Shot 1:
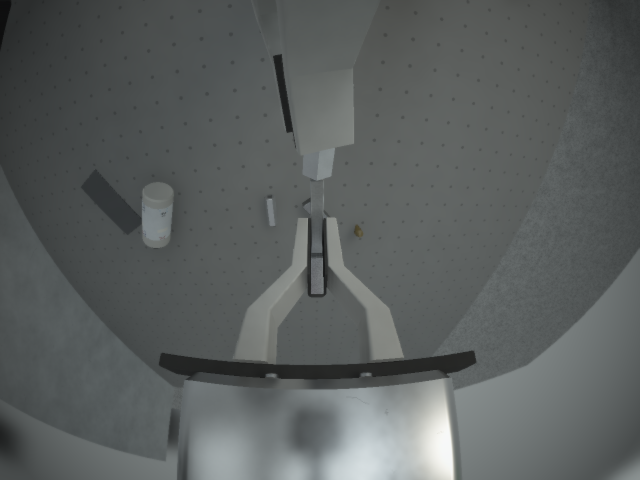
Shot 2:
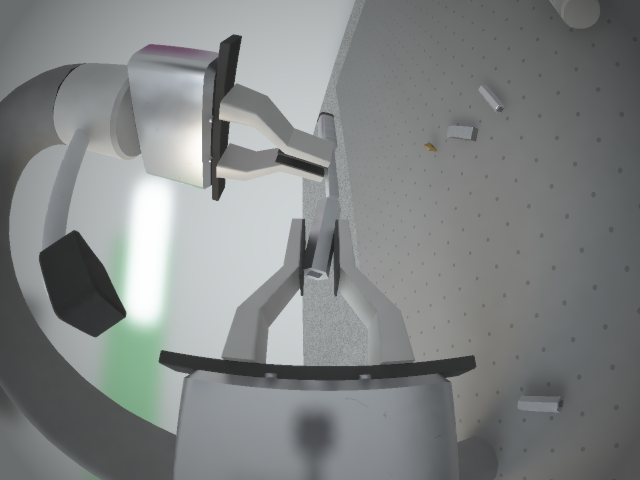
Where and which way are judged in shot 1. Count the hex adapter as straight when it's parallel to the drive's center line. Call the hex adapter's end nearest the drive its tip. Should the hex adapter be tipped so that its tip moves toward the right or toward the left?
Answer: Its tip should move toward the right.
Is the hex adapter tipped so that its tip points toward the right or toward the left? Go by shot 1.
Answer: Its tip points toward the left.
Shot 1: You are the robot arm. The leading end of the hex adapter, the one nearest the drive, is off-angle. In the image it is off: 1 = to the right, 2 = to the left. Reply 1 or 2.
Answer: 2
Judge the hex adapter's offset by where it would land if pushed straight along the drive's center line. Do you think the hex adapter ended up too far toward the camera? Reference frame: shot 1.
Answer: Yes
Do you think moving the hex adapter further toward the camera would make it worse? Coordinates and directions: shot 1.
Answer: Yes
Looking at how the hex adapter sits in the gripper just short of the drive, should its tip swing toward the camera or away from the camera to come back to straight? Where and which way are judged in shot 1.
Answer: Its tip should swing 12.2° toward the camera.
